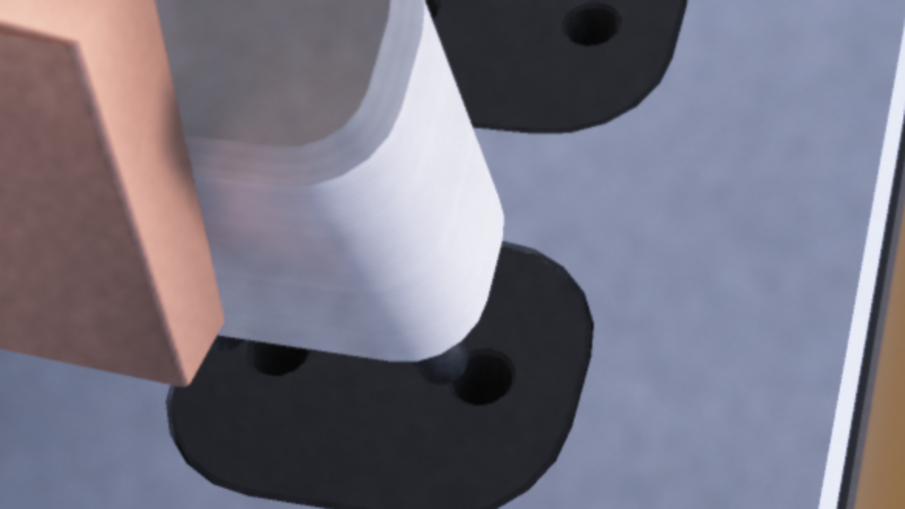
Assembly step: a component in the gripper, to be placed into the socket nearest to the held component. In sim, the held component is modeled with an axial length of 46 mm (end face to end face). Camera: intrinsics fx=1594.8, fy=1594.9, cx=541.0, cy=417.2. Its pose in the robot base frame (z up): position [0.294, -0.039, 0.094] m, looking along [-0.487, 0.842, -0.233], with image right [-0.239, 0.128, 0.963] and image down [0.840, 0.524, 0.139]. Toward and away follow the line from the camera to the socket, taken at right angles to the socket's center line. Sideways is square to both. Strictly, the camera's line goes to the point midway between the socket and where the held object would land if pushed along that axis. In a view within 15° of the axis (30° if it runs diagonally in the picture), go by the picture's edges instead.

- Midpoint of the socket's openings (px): (378, 362)
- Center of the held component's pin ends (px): (333, 345)
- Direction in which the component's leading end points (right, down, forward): [0.15, 0.34, 0.93]
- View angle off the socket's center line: 36°
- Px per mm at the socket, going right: 11.4
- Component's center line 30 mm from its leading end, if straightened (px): (226, 92)
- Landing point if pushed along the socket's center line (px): (357, 400)
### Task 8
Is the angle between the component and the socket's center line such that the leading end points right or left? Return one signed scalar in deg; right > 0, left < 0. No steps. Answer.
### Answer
6
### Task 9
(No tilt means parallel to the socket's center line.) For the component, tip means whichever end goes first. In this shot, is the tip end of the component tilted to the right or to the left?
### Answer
It's tilted to the right.
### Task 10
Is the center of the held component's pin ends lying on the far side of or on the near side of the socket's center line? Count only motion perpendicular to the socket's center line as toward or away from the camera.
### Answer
Near side
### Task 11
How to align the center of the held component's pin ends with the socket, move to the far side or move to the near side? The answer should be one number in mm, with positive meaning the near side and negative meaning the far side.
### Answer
-3
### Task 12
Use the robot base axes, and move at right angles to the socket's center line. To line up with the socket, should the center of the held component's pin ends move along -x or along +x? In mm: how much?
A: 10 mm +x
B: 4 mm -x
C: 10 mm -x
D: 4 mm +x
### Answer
B
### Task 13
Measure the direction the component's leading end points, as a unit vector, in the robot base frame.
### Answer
[-0.20, 0.98, -0.02]
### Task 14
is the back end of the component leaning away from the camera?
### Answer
no
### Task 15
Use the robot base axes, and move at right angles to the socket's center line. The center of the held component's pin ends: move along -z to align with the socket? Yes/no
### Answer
No
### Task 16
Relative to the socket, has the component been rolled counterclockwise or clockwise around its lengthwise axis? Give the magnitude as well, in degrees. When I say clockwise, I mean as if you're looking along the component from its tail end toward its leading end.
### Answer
0°
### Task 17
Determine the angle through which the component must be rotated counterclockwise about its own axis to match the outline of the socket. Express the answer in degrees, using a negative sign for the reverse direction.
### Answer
0
